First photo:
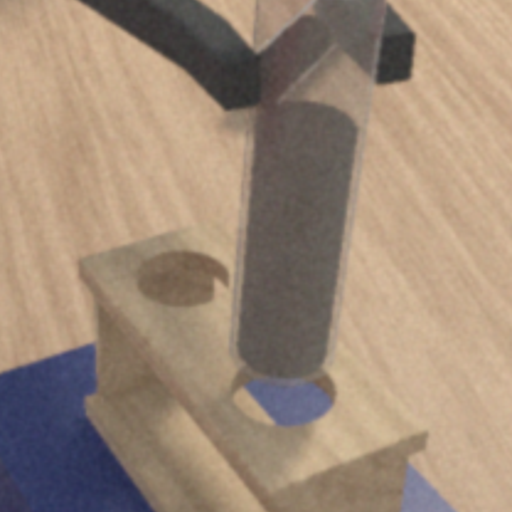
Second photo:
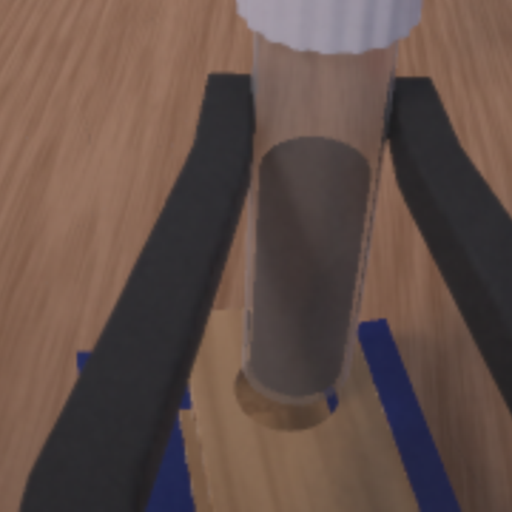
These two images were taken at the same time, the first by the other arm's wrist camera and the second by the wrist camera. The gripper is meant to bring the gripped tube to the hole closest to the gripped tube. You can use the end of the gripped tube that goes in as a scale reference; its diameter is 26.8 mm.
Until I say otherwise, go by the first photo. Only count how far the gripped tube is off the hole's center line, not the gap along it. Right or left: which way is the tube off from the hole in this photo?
It's off to the left.

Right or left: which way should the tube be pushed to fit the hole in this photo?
It should be pushed to the right.

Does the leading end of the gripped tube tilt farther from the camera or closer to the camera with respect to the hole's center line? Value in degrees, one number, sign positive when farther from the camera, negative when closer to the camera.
+2

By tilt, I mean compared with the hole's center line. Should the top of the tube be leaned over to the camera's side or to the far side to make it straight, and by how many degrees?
To the far side, 2 degrees.

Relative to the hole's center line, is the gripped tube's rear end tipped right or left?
right

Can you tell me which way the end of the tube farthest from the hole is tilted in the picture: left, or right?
Right
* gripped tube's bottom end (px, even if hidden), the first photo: (281, 353)
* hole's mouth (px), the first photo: (283, 390)
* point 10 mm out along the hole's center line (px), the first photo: (285, 360)
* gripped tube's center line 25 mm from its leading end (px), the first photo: (290, 275)
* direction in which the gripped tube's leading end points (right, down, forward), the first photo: [-0.05, 0.78, 0.63]
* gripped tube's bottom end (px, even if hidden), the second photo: (296, 364)
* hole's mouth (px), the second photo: (287, 388)
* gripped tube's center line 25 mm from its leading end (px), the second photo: (302, 302)
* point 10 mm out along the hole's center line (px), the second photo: (291, 367)
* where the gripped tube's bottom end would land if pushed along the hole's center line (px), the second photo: (292, 389)
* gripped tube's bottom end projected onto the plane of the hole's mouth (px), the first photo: (278, 389)

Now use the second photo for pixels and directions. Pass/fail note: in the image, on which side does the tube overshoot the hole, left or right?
Right

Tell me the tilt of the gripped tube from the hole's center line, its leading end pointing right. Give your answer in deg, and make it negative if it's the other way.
+1
